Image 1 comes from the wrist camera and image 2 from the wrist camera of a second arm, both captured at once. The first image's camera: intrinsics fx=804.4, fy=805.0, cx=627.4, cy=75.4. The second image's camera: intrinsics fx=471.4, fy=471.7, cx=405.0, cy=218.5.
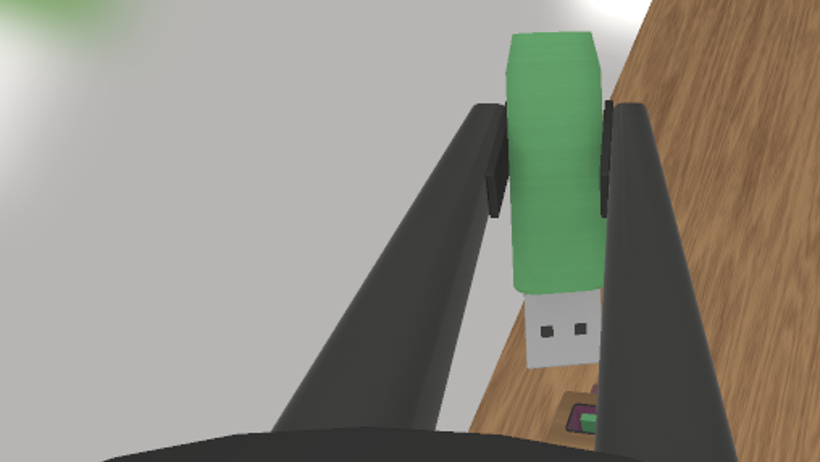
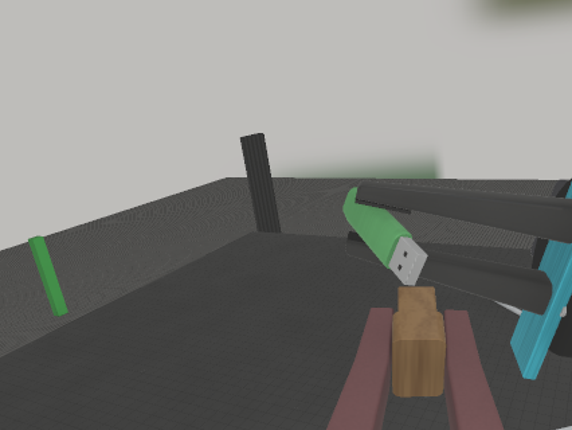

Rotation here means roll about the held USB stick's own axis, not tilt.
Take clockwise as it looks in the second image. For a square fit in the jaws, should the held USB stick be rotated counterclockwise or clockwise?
Counterclockwise
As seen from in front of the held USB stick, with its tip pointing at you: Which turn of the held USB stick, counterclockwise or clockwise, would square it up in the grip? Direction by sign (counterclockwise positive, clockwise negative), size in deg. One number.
9
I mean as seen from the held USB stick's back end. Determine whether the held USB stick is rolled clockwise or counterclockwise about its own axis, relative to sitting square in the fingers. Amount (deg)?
9 degrees counterclockwise
